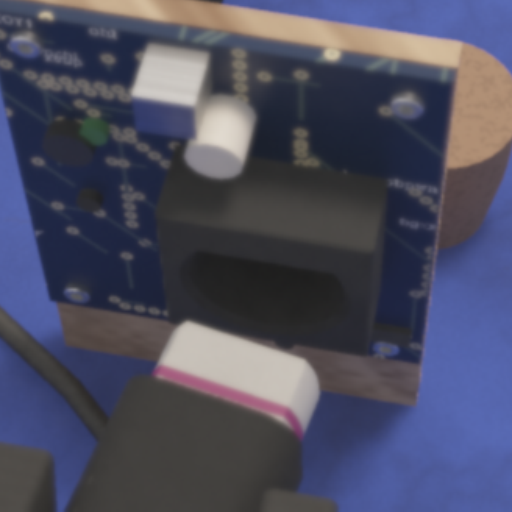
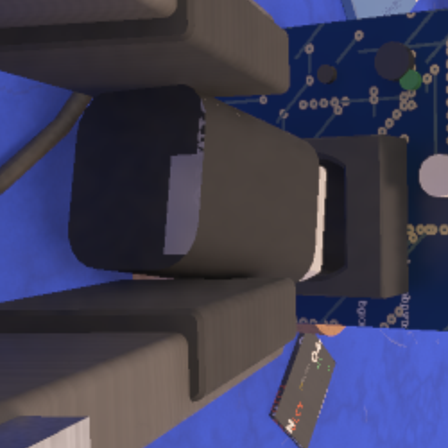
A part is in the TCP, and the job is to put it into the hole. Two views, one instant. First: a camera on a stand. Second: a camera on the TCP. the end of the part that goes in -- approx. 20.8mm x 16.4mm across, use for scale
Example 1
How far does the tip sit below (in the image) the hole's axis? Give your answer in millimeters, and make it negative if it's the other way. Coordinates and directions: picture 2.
0.7
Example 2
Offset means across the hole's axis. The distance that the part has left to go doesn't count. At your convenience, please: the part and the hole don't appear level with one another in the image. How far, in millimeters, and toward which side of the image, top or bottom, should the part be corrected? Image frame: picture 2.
Toward the top, 0.7 mm
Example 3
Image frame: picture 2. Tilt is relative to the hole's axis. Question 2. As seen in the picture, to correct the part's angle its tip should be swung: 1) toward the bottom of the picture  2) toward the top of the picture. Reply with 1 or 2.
2
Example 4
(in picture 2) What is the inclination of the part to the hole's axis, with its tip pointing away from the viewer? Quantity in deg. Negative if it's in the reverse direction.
0
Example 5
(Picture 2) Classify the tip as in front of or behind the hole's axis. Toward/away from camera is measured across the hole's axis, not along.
In front
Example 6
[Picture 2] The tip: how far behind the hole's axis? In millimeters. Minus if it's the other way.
-4.5
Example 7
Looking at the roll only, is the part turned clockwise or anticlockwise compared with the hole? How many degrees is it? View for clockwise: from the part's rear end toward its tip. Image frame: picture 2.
Anticlockwise, 1°
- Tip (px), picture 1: [247, 361]
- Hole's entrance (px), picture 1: [265, 290]
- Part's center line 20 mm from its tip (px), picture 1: [186, 497]
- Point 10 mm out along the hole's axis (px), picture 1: [249, 354]
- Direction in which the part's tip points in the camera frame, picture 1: [0.33, -0.74, 0.59]
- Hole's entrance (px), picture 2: [310, 217]
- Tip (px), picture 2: [294, 221]
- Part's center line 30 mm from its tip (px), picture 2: [181, 189]
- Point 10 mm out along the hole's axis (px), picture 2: [282, 218]
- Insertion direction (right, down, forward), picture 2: [0.42, -0.03, 0.91]
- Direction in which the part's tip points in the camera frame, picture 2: [0.42, 0.13, 0.90]
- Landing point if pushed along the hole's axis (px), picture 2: [331, 220]
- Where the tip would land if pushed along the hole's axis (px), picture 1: [268, 274]
